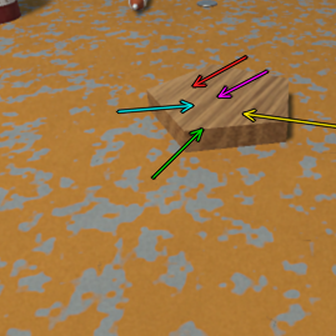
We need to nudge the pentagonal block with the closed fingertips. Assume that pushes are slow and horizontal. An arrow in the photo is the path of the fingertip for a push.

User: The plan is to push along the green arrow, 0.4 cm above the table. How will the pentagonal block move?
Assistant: It slides along with almost no turn.
